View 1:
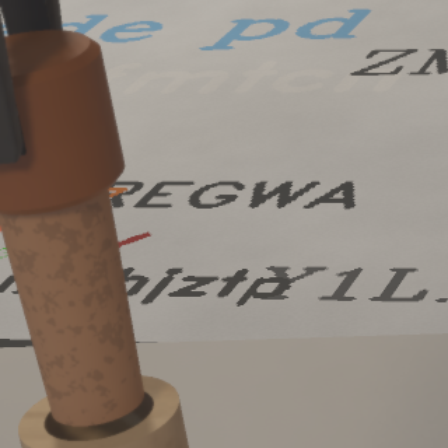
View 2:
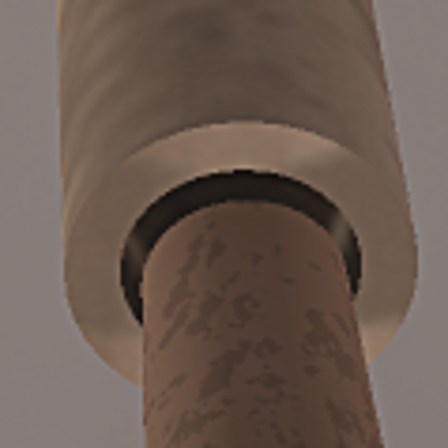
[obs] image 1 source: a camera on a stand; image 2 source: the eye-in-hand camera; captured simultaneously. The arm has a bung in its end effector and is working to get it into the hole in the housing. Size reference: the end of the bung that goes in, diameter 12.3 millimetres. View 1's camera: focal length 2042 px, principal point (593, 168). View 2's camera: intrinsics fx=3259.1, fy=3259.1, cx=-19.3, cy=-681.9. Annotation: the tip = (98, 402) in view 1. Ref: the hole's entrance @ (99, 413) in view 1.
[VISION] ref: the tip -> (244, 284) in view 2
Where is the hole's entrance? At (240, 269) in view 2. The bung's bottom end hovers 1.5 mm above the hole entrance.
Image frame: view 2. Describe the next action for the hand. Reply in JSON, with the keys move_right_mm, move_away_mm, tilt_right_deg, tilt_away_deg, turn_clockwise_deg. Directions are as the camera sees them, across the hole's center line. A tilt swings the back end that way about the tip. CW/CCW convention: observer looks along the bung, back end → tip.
{"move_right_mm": -0.1, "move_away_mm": 0.2, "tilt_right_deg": 0, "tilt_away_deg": 0, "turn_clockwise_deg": 0}

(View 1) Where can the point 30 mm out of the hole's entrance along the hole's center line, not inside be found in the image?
(49, 181)

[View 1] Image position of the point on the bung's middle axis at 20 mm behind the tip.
(64, 250)

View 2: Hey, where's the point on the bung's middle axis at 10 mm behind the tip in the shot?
(259, 415)

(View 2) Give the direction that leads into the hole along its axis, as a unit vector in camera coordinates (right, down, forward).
[0.01, -0.38, 0.93]

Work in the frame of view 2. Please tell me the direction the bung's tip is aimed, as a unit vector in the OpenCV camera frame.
[0.00, -0.38, 0.92]

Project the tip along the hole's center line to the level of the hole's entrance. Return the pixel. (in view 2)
(242, 266)

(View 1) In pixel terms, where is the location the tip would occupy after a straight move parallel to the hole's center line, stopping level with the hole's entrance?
(100, 413)
